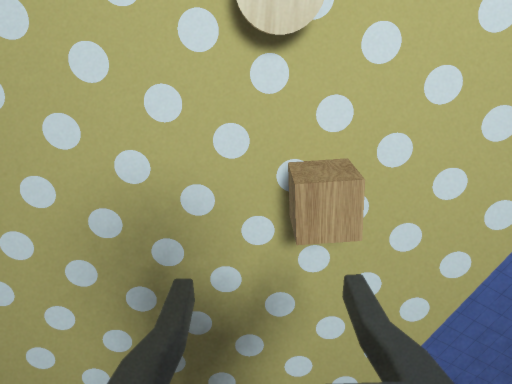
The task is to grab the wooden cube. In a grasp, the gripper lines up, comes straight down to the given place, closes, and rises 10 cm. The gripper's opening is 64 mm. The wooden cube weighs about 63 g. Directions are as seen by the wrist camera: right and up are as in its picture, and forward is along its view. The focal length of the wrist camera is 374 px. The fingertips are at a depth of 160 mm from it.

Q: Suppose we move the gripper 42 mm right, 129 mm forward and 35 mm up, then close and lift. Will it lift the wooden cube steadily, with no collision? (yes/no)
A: yes

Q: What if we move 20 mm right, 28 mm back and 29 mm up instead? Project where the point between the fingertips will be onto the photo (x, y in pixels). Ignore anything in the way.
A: (328, 228)

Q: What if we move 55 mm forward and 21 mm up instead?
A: (265, 228)

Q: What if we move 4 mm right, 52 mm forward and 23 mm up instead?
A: (272, 225)

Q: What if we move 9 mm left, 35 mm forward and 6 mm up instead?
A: (249, 260)

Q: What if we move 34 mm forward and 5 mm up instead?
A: (266, 262)

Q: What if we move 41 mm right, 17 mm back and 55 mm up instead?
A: (376, 157)

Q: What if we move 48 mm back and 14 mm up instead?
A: (274, 282)

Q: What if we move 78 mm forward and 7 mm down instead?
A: (264, 268)
